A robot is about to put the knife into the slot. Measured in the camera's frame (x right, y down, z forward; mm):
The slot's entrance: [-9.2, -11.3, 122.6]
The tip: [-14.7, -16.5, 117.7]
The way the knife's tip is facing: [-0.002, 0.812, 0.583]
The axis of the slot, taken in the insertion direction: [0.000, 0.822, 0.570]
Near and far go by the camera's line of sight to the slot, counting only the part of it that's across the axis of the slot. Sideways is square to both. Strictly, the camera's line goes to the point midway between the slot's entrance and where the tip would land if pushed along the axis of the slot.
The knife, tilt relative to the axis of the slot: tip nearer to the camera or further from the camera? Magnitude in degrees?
further, 1 degree
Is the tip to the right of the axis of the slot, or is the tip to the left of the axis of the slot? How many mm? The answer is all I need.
left, 5.6 mm
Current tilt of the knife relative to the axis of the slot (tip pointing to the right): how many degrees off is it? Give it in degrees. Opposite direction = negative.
0
